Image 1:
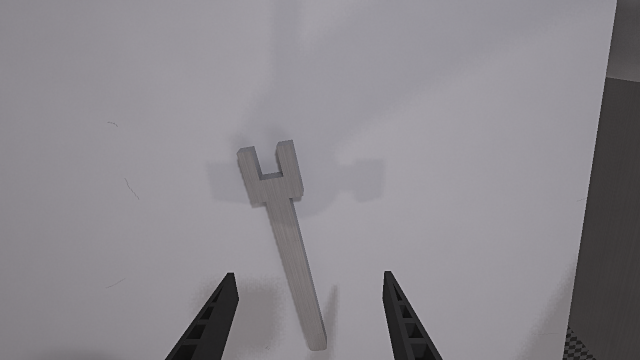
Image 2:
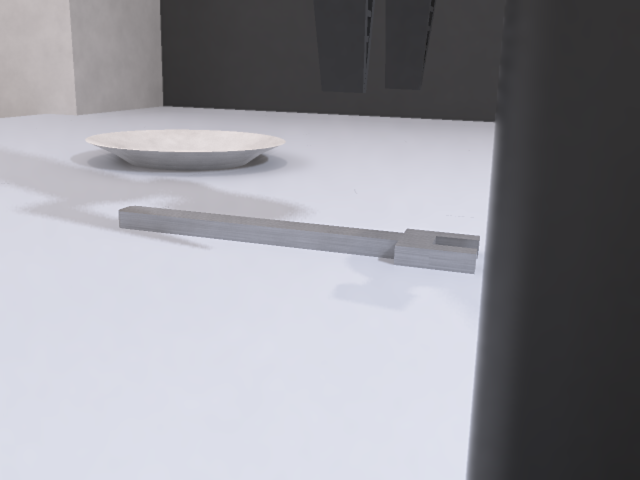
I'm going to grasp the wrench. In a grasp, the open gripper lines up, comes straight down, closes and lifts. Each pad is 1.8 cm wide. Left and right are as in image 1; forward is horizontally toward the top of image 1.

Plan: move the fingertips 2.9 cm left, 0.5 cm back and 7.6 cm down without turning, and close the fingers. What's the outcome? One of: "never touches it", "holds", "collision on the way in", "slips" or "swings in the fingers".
holds
